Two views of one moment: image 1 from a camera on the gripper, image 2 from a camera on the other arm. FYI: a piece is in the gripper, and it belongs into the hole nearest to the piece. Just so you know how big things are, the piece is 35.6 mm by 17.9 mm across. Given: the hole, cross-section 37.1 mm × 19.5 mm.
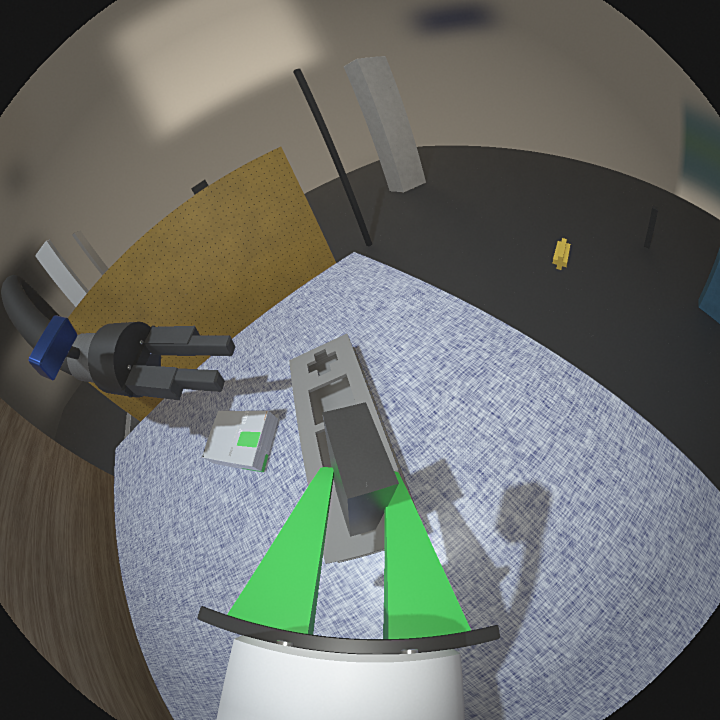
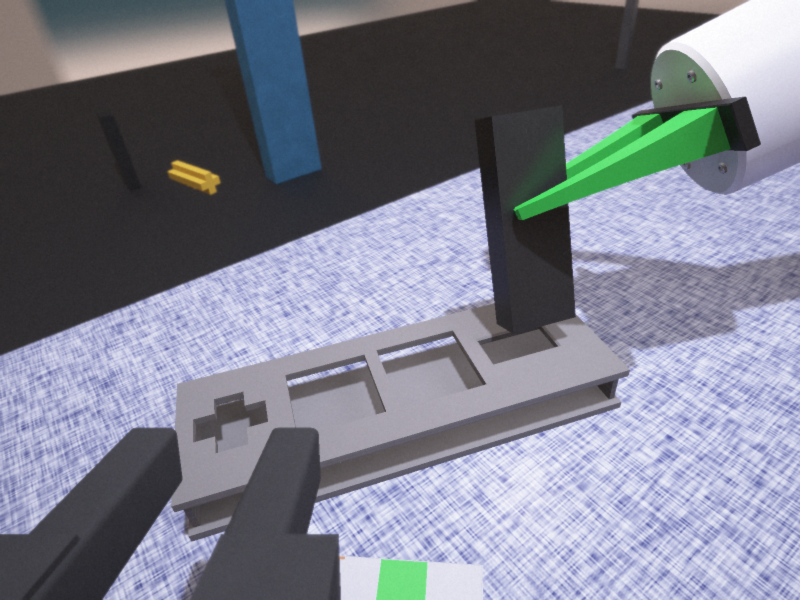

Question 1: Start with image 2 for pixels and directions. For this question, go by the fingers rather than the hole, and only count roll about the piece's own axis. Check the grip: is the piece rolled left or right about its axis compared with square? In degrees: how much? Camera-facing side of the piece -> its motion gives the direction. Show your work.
Across its tip, its midline runs from [504, 328] to [565, 312]
Square in the fingers, that would run from [501, 325] to [570, 316]
So it's rolled about 21° right
=> 21° right

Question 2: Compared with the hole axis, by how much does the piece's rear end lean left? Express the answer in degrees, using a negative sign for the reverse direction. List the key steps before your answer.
Tip at [535, 320]
50 mm back along its center line: [527, 225]
If it were straight, that would be at [544, 236]
The difference has a component of 18.4 px left
At about 2.17 px/mm, that's 18.4 / 2.17 = 8.5 mm
Its rear end leans asin(8.5 / 50) = 10° that way, so its tip points right
=> +10

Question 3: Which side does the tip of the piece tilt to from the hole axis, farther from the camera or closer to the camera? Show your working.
If it were straight, the piece would be seen about 51° from end-on
It's seen about 70° from end-on
Its rear end leans 70 - 51 = 19° farther from the camera, so its tip points closer to the camera
=> Closer

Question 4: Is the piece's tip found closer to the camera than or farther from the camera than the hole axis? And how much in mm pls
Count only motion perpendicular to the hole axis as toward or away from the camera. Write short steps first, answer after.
Image 2: tip at [535, 320], hole at [517, 342]
Image 1: tip at [355, 509], hole at [358, 500]
Let g be the gap along the axis, d the offset away from image 2's camera, and s the offset to the right in image 2
s ≈ 8.1 mm
In image 2 it looks 12.0 mm out along the axis: 0.75 g + 0.66 d - 0.01 s = 12.0
In image 1 it looks -0.9 mm out along the axis: 0.36 g - 0.91 d - 0.21 s = -0.9
Solving: g = 12.5 mm, d = 4.1 mm
=> 4.1 mm farther

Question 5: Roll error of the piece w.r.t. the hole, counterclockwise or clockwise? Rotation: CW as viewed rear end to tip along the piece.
Counterclockwise

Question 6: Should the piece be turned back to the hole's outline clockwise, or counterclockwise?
clockwise
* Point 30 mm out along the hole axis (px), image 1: [343, 493]
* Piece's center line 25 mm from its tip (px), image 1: [355, 501]
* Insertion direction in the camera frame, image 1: [0.32, 0.61, 0.73]
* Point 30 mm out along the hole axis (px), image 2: [521, 296]
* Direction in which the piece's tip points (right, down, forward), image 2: [0.15, 0.95, 0.28]
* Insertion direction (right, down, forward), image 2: [0.07, 0.80, 0.60]
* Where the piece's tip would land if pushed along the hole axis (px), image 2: [533, 339]
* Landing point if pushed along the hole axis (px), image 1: [360, 512]

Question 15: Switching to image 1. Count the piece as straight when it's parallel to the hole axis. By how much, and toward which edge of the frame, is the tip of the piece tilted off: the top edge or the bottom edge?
13° toward the bottom edge

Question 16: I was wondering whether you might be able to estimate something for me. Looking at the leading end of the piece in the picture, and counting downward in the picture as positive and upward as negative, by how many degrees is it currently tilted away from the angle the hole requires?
+13°
